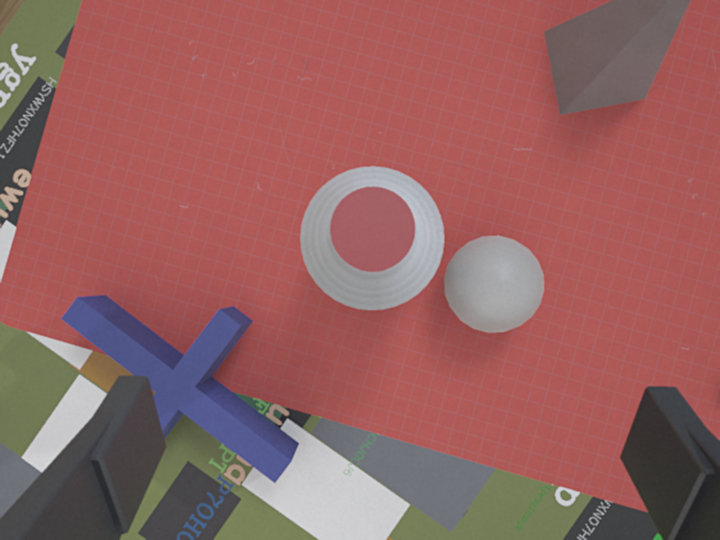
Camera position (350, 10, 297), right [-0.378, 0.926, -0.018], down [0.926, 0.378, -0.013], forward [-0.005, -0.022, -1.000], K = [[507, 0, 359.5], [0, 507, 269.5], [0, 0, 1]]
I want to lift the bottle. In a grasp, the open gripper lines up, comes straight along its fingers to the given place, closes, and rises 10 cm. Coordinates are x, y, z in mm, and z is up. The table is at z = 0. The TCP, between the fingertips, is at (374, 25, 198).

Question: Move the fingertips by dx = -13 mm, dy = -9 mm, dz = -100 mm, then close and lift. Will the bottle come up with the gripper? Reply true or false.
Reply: false

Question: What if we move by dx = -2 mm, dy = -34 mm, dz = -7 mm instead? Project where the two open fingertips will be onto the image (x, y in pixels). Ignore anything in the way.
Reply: (28, 334) and (463, 342)

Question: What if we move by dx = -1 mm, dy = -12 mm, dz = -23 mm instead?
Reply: (154, 363) and (534, 370)

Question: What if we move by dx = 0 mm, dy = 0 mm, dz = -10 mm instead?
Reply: (178, 400) and (606, 409)

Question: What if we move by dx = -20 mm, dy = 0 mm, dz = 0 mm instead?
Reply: (197, 318) and (669, 326)

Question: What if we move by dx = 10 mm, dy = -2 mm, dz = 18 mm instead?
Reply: (78, 496) and (653, 510)
